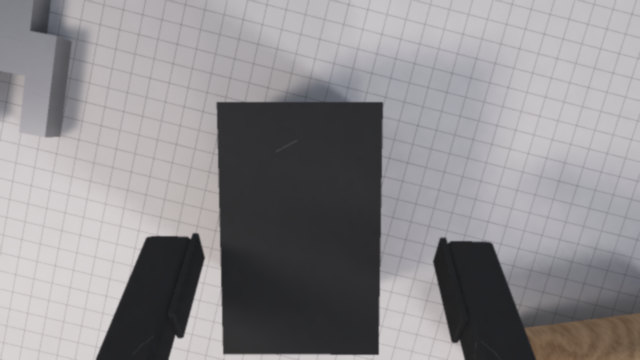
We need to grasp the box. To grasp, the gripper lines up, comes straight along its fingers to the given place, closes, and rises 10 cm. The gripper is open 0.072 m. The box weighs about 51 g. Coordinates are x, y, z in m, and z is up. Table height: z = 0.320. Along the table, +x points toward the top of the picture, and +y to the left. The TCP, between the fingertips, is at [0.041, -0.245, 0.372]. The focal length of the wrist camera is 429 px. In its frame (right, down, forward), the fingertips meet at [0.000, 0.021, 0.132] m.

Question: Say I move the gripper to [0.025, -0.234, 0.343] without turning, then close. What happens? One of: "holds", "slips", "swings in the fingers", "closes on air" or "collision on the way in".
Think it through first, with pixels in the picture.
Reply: Open fingertips: [196, 265] and [386, 269]
Their height above the table: 0.023 m
Way in: clear.
The fingers overlap it by 0.037 m from their tips.
Width at the pads: 0.048 m
Once gripped, the pads press on it head-on.
Weight: about 51 g
Center of mass: [304, 214]
The pads can hold that.
Answer: holds
